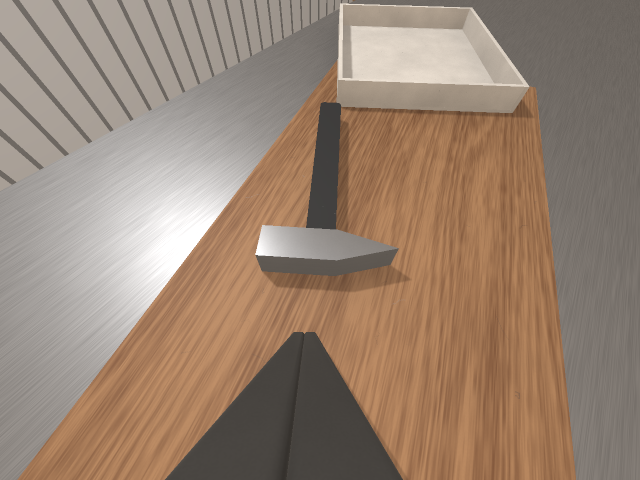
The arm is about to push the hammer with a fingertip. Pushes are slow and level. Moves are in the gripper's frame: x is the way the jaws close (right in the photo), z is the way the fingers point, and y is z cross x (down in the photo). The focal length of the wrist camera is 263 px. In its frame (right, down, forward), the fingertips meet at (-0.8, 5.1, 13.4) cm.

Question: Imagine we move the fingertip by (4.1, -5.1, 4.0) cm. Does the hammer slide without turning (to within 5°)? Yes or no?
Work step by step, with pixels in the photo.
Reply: The push goes from (304, 339) to (371, 235).
In the photo, it goes mostly up.
The center of mass is at (316, 240).
The push's line passes right of the center of mass.
Pushing up, right of the center of mass, turns it counterclockwise.
Answer: No
